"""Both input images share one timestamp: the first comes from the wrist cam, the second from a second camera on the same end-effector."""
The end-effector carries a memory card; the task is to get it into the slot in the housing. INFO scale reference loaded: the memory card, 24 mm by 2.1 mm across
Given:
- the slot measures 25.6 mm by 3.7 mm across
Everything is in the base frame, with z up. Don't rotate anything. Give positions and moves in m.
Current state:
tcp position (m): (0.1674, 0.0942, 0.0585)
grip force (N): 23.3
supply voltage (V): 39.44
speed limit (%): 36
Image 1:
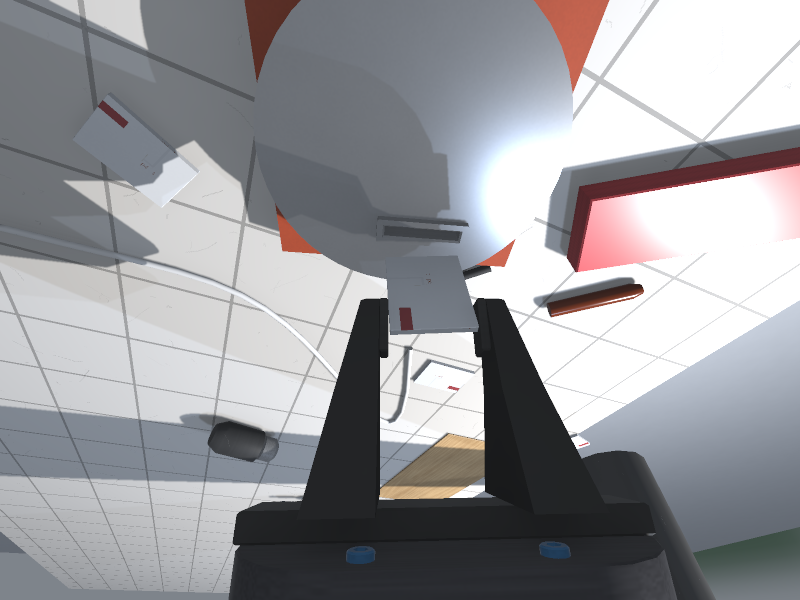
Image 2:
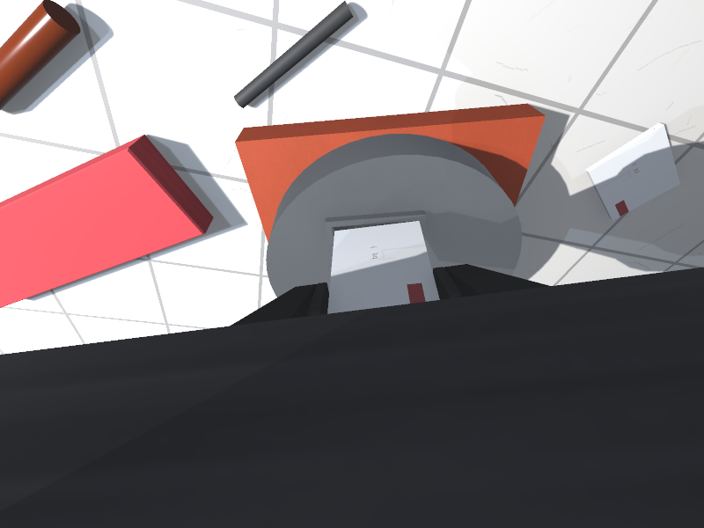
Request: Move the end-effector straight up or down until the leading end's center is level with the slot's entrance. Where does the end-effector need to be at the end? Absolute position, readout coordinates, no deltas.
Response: (0.1674, 0.0942, 0.0522)

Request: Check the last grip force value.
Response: 23.3 N
